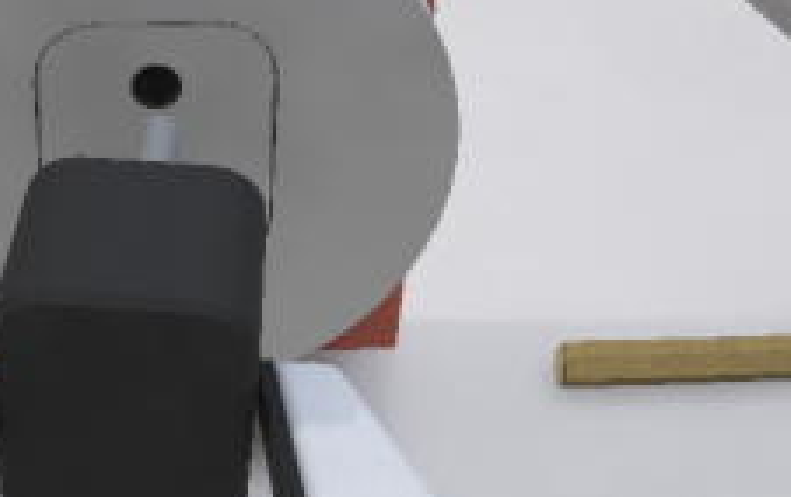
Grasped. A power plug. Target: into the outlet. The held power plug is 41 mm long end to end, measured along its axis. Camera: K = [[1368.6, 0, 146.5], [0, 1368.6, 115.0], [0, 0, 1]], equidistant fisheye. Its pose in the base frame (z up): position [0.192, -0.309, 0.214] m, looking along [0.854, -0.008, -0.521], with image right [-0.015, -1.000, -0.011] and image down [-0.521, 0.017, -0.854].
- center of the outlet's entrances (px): (156, 153)
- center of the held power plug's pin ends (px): (161, 196)
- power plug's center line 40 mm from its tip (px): (123, 437)
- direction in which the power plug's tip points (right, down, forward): [0.10, -0.53, 0.84]
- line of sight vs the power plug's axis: 36 degrees
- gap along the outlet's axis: 9 mm
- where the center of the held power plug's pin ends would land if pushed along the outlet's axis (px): (159, 155)

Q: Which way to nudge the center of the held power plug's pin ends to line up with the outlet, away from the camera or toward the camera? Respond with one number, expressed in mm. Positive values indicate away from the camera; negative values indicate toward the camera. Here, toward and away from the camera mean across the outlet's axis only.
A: 0

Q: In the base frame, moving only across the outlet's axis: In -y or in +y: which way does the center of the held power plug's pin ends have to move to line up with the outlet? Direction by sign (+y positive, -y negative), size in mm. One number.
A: 0

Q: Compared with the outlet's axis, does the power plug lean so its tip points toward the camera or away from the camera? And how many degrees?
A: 0 degrees

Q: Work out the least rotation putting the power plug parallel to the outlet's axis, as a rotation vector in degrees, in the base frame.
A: [0, 0, 7]

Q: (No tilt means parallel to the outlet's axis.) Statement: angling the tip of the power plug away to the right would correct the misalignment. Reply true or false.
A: false

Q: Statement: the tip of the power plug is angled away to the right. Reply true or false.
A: true

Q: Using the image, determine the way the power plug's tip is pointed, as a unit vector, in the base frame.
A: [0.99, -0.11, 0.01]

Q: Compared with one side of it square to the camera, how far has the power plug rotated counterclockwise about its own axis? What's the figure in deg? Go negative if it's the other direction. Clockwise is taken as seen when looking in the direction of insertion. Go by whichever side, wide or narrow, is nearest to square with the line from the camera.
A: 6

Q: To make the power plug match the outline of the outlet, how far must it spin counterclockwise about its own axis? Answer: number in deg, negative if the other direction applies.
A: 1
